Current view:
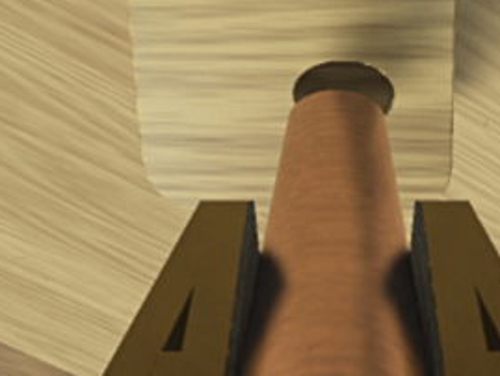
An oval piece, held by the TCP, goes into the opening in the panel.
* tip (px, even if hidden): [336, 119]
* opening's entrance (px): [343, 94]
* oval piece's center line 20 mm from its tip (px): [335, 185]
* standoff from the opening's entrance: 8.1 mm
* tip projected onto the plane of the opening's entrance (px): [340, 94]
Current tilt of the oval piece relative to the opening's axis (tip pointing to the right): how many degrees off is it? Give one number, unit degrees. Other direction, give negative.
-4
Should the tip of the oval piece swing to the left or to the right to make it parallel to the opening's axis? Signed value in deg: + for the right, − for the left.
4
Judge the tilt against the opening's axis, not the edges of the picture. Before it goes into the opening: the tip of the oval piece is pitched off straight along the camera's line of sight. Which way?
Away from the lens
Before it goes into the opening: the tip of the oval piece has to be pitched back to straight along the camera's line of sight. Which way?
Toward the lens
